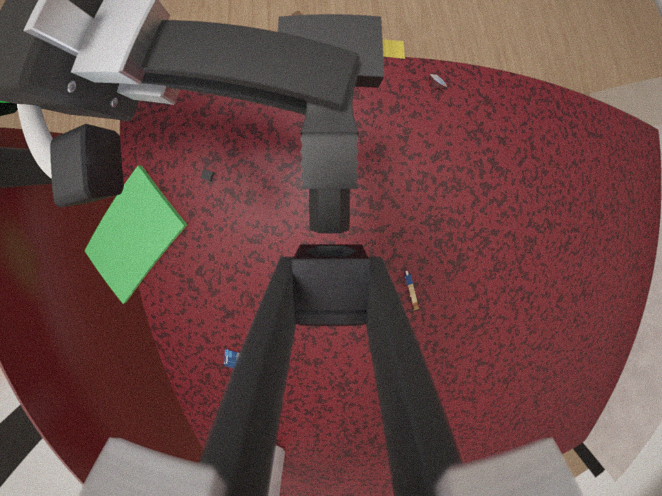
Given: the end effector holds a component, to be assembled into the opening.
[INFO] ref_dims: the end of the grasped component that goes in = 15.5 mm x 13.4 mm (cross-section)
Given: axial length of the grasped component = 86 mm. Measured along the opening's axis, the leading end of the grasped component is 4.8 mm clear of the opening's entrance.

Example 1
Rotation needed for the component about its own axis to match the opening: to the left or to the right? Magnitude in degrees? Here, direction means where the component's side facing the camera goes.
0°

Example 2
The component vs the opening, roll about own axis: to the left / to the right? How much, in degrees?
0°

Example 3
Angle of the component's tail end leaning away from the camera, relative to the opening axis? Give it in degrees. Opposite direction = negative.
0

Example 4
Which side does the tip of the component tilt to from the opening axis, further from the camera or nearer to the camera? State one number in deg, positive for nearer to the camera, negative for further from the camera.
0

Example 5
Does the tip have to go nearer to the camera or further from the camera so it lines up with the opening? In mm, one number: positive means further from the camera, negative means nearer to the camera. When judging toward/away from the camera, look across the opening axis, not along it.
-13.2

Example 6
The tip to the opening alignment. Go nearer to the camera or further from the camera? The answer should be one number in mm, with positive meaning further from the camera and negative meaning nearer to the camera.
-13.2

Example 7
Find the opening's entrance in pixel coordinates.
[331, 250]

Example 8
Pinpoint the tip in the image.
[329, 230]

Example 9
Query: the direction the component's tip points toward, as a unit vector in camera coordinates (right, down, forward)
[0.00, 0.97, 0.24]

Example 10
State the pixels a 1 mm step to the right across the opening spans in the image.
2.9

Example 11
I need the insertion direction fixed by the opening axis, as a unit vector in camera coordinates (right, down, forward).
[0.00, 0.97, 0.23]

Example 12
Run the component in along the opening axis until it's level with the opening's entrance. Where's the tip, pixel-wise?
[329, 242]
